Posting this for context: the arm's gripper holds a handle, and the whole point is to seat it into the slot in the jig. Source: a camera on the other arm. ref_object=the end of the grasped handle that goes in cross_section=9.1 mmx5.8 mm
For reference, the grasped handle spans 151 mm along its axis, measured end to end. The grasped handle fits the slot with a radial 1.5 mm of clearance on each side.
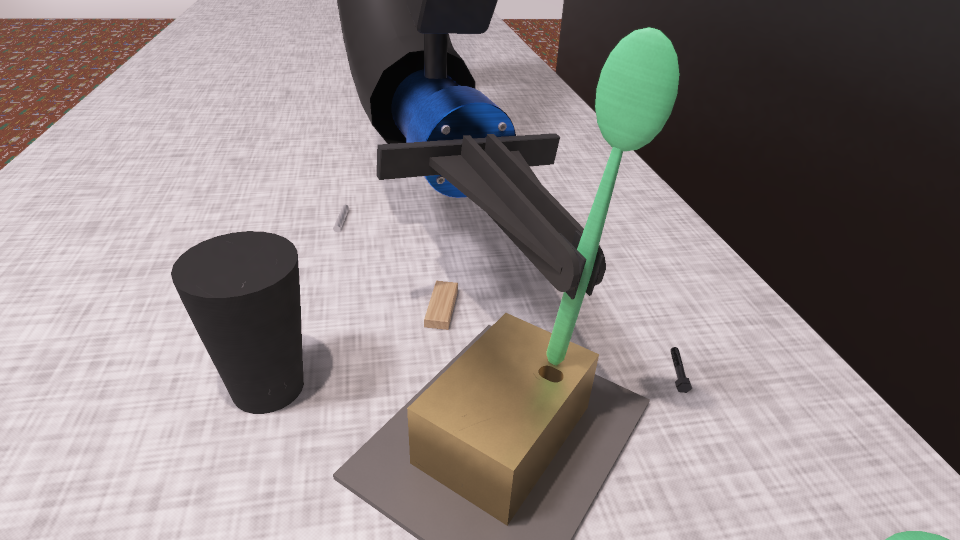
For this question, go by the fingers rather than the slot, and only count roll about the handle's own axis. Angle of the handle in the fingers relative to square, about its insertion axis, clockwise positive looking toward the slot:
-29.6°
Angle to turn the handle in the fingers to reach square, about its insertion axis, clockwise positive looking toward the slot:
+29.6°
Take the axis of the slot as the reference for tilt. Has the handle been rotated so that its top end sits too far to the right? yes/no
yes
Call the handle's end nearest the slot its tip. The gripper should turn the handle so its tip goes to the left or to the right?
So the tip goes to the right.
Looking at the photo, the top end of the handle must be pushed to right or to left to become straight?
left
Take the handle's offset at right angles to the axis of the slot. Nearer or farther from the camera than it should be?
farther
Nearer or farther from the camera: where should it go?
nearer
